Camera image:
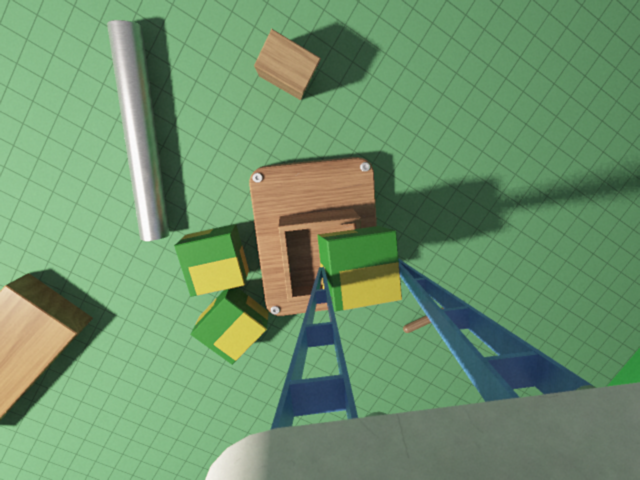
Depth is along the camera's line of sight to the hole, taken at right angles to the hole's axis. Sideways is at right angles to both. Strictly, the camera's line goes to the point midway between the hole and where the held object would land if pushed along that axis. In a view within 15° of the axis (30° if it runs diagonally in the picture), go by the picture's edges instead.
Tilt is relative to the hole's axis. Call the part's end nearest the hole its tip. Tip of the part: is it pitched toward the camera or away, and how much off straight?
Away, 6°
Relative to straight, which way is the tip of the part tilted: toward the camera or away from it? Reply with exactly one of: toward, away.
away
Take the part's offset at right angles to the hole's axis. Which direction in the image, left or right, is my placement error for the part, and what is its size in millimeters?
Right, 14.3 mm
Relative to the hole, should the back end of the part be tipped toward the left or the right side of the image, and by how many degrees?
Toward the left side, 9 degrees
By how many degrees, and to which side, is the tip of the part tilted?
9° to the left
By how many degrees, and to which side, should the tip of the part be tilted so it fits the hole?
9° to the right
